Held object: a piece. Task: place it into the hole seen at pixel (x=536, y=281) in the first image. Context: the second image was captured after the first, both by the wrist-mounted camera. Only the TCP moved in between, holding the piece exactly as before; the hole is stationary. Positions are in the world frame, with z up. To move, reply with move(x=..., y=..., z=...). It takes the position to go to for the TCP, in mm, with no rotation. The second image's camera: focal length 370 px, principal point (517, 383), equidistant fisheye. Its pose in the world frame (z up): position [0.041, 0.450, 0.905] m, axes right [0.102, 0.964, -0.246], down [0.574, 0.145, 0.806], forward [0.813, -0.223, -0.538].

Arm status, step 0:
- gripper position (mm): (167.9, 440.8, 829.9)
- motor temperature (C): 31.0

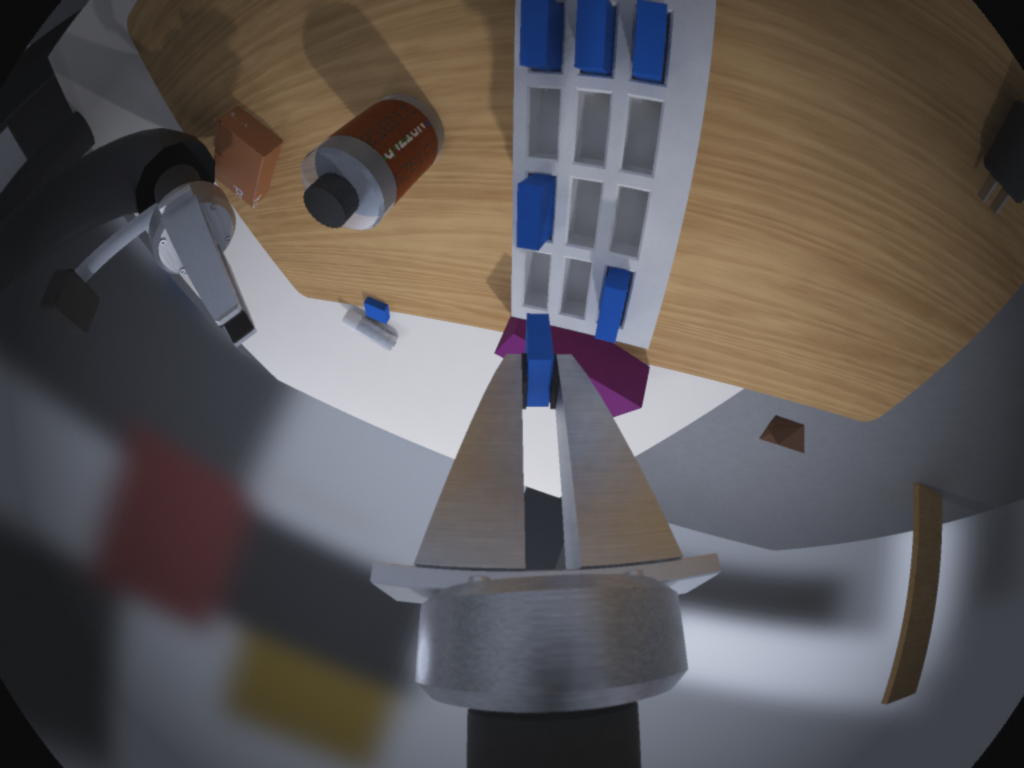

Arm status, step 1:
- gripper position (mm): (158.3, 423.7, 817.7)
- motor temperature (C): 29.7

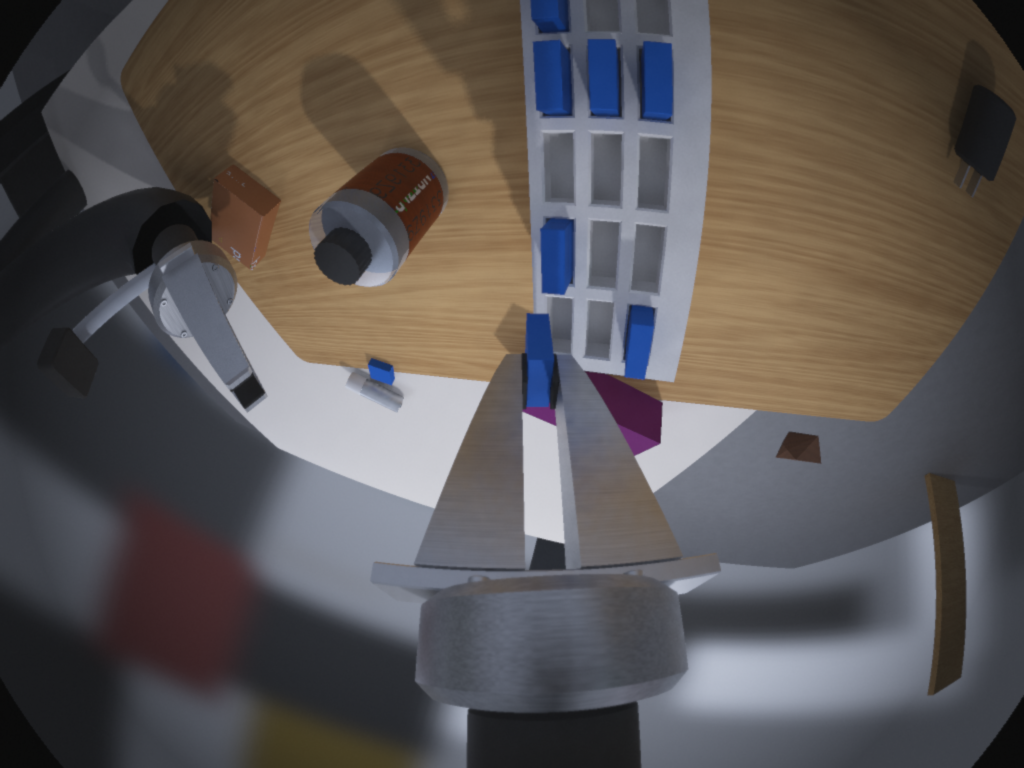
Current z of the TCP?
817.7 mm
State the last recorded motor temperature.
29.7 C
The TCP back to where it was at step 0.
move(x=167.9, y=440.8, z=829.9)
